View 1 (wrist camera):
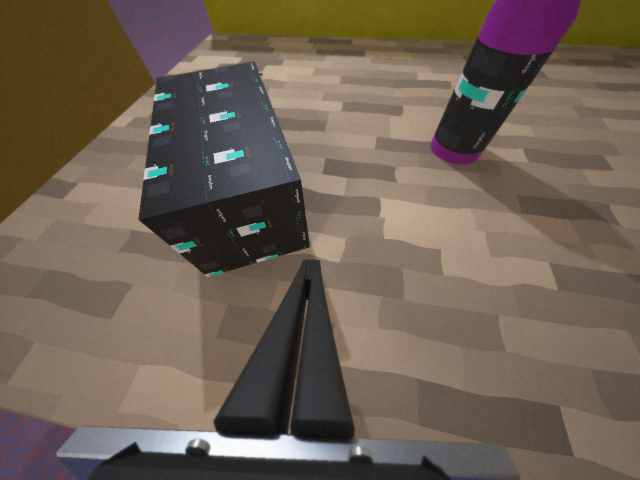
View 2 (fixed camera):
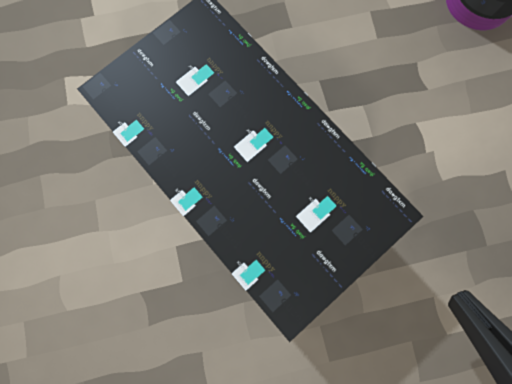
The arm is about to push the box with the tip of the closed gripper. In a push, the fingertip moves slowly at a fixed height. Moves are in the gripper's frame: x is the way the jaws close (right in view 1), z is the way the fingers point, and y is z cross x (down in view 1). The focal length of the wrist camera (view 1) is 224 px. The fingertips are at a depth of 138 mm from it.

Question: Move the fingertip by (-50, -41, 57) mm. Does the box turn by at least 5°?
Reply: No
